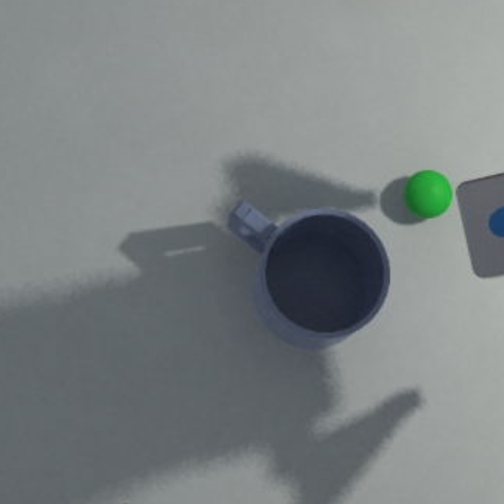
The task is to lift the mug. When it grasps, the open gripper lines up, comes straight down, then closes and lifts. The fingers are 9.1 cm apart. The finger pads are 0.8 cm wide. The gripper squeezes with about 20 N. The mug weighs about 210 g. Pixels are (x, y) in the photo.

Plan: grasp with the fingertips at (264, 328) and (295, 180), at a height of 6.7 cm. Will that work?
Yes.
